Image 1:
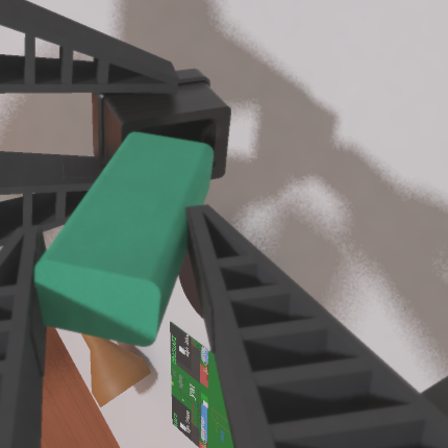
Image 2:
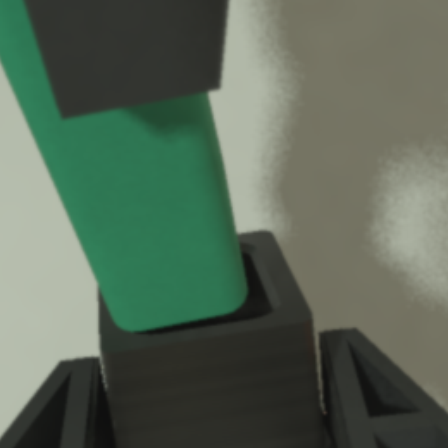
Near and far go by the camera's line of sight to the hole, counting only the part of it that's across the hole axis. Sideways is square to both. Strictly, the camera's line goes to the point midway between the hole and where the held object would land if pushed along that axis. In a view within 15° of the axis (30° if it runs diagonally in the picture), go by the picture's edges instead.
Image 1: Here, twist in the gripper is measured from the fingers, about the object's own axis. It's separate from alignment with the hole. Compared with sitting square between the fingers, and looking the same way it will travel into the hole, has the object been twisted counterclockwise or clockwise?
clockwise
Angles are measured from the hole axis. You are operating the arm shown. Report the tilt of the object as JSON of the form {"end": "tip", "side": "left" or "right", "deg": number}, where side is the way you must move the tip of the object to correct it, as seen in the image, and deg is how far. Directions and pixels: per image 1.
{"end": "tip", "side": "left", "deg": 24}
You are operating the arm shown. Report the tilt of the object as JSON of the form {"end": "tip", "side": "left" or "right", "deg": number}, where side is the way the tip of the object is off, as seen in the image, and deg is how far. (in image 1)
{"end": "tip", "side": "right", "deg": 24}
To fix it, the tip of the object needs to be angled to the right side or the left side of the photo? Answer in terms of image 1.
It needs to be angled to the left side.
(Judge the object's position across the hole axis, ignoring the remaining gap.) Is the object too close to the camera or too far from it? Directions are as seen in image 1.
Too close
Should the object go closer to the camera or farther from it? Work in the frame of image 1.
Farther
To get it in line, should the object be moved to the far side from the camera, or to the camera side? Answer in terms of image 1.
To the far side from the camera, 5 mm.
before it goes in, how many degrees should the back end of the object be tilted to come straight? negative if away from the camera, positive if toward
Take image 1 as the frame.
-26°
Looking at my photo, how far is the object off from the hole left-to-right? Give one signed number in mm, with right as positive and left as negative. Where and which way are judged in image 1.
-4 mm
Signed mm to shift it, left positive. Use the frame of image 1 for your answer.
-4 mm
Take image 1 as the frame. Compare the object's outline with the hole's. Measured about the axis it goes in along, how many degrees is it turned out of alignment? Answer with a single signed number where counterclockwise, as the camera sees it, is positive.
-3 degrees
